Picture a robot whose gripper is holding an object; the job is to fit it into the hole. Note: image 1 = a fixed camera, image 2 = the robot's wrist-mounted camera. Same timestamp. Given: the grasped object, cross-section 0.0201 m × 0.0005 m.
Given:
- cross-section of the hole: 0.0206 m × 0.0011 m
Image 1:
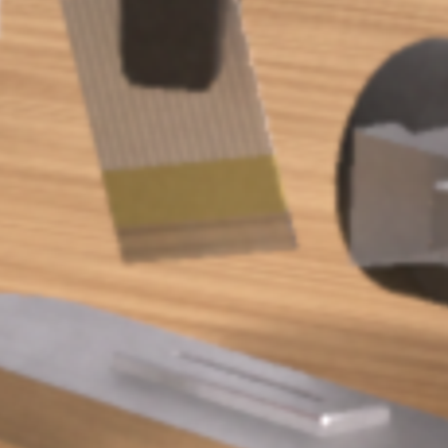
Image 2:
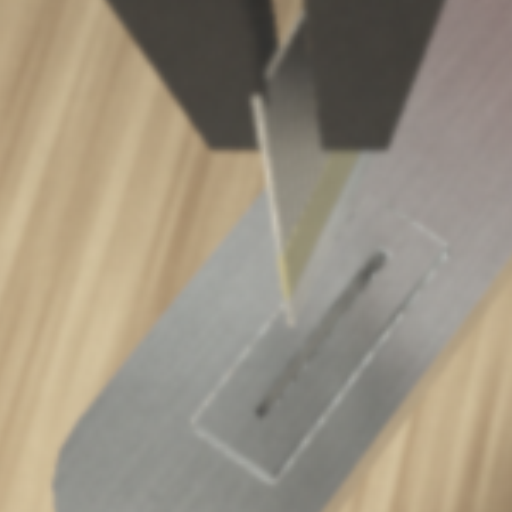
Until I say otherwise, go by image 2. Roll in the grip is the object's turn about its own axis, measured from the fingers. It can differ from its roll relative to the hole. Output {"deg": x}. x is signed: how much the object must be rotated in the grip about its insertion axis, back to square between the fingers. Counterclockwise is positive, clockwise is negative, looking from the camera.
{"deg": 18.8}
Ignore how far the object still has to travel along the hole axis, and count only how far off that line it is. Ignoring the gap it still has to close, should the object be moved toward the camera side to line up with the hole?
Yes
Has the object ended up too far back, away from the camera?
Yes
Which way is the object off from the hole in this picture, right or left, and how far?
Right, 2.0 mm
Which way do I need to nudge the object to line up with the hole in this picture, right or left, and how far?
Left, 2.0 mm
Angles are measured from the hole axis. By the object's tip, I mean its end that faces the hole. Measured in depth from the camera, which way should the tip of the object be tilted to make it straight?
Away from the camera
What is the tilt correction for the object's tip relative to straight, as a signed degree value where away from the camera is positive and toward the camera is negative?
+15.5°
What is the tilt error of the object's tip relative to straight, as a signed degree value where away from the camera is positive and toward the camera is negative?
-15.5°
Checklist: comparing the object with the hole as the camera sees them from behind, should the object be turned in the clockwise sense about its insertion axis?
Yes
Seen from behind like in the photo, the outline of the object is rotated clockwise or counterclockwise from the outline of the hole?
counterclockwise
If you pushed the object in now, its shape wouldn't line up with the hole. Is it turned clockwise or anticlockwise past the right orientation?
It's turned anticlockwise past it.
